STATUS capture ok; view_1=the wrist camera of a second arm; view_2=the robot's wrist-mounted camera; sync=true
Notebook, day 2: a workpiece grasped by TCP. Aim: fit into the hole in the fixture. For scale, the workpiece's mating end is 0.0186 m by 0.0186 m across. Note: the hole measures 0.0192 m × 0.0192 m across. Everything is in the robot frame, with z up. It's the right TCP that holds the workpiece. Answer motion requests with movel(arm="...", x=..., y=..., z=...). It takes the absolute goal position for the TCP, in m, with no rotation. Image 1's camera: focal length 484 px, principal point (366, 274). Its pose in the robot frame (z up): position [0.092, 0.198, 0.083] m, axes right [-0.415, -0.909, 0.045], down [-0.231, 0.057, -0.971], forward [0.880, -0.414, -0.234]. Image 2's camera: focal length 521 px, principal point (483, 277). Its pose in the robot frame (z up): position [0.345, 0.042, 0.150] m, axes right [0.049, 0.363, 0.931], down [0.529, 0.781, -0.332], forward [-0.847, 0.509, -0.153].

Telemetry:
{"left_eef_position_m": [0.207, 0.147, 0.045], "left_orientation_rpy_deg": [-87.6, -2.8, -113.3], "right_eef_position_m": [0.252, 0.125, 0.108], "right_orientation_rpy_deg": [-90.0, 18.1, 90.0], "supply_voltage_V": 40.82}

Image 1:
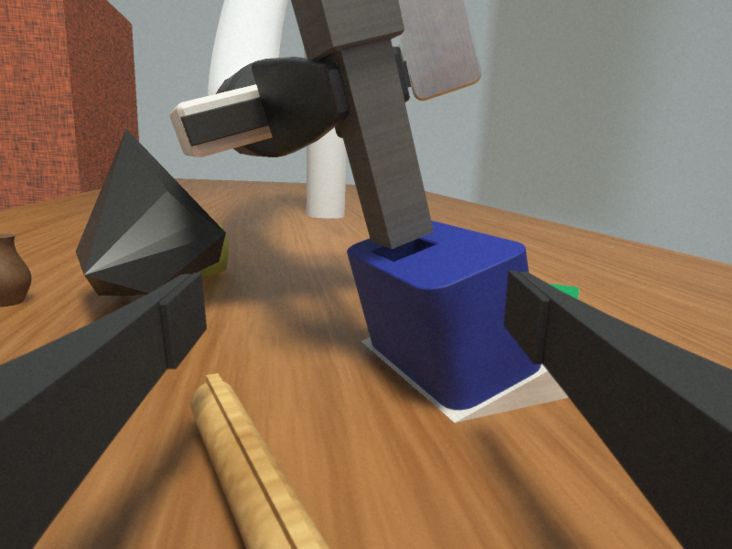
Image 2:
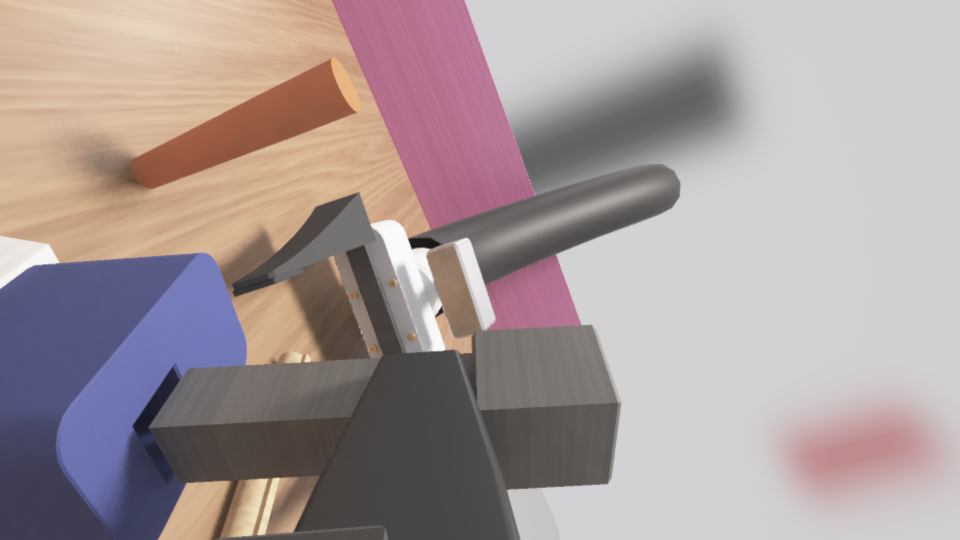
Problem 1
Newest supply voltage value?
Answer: 40.82 V
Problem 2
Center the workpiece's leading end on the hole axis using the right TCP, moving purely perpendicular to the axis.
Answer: movel(arm="right", x=0.250, y=0.126, z=0.108)
